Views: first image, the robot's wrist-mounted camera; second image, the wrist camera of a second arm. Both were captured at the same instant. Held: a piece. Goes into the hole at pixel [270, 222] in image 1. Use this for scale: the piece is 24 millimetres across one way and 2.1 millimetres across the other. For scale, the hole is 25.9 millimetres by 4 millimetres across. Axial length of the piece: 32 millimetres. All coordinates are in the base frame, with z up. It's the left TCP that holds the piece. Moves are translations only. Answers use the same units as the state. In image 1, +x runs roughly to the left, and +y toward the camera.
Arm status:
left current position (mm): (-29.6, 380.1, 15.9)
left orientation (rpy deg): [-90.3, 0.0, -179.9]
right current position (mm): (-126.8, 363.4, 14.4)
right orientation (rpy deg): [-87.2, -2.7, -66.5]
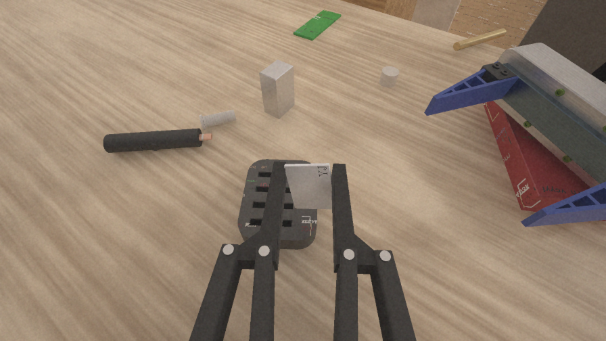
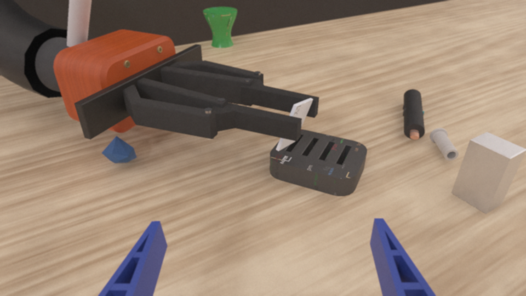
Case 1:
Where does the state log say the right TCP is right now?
(-126.8, 363.4, 14.4)
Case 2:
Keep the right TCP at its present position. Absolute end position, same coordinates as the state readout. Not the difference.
(-126.8, 363.4, 14.4)
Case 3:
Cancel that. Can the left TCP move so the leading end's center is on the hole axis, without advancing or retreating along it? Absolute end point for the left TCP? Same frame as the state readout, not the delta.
(-2.6, 384.0, 15.9)
